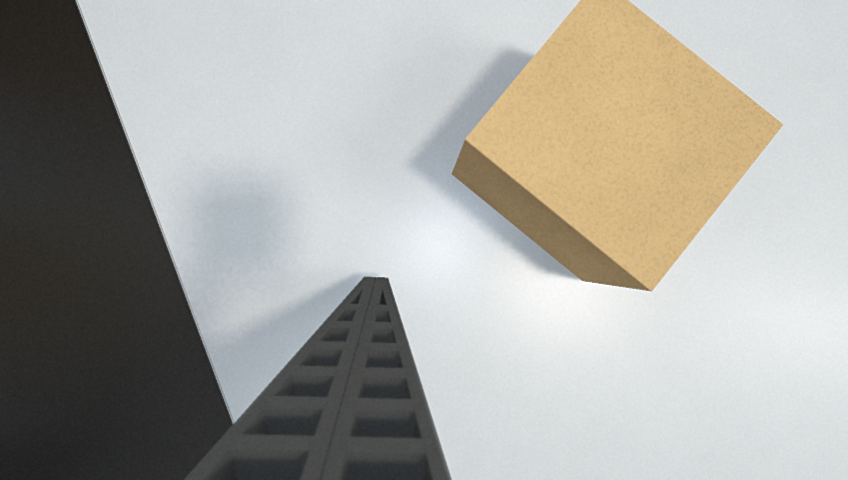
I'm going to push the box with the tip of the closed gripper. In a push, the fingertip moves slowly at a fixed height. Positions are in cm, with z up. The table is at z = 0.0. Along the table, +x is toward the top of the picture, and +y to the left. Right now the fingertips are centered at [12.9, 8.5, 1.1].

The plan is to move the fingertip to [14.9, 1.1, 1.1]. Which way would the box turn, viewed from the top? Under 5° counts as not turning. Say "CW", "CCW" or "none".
CCW

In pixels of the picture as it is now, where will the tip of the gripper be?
[572, 234]

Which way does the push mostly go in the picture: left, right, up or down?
right
